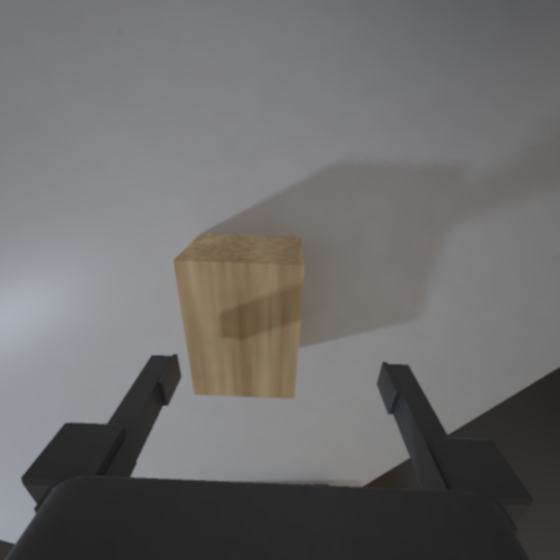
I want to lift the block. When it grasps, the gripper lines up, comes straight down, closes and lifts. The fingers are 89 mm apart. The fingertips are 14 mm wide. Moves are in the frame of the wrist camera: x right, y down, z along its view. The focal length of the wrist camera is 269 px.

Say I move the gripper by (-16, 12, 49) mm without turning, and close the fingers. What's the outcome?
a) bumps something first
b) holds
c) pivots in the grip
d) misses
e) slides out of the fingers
b
